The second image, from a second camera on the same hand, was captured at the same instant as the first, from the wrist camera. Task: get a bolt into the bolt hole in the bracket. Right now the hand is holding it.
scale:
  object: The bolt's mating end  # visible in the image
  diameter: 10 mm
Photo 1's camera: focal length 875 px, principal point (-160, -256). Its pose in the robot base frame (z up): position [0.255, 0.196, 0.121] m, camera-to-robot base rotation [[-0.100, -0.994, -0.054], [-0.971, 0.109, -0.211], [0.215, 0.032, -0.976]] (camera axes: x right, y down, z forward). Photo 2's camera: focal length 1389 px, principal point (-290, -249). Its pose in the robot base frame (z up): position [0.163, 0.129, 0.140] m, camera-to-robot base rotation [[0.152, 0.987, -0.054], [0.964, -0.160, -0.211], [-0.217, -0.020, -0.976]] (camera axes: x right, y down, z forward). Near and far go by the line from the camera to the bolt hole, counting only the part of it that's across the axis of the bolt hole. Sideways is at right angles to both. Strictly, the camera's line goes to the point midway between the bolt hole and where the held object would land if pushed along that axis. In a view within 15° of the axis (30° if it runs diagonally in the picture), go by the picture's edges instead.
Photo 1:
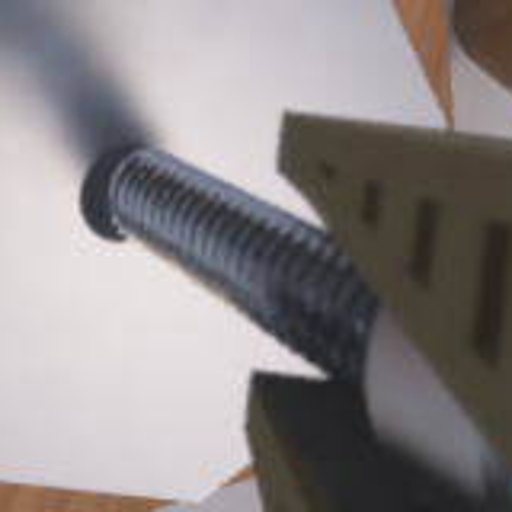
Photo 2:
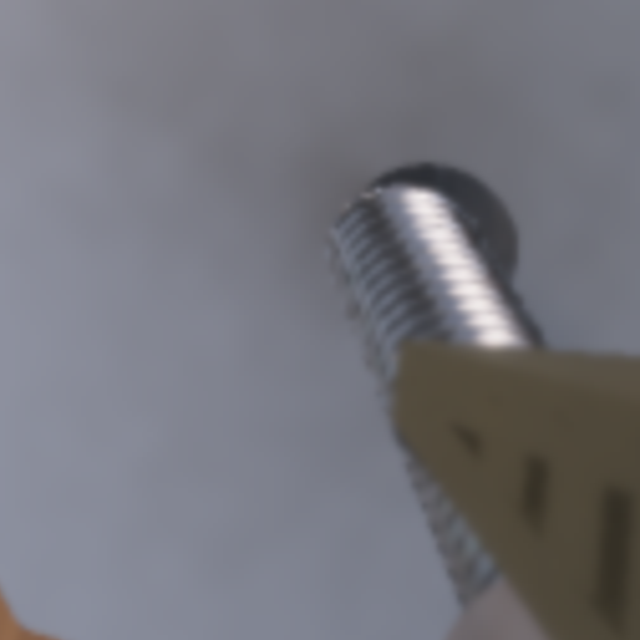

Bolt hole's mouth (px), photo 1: (124, 193)
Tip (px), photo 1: (147, 195)
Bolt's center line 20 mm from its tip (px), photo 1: (279, 271)
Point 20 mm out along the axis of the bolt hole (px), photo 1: (248, 317)
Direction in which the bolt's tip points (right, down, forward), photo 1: [-0.23, 0.17, 0.96]
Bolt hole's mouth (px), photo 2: (431, 243)
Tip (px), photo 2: (402, 249)
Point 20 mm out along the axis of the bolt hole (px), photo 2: (538, 363)
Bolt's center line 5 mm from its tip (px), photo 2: (422, 290)
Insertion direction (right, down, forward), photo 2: [0.22, 0.02, 0.98]
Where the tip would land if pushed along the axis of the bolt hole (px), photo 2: (398, 244)
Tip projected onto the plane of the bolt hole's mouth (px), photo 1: (142, 190)
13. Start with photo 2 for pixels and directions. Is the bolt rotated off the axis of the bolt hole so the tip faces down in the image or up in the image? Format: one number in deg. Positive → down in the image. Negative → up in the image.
-11
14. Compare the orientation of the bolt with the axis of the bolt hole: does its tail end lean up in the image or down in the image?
Down
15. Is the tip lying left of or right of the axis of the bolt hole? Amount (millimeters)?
2.1 mm left
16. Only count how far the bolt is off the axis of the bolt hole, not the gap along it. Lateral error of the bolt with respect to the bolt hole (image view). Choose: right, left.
Left
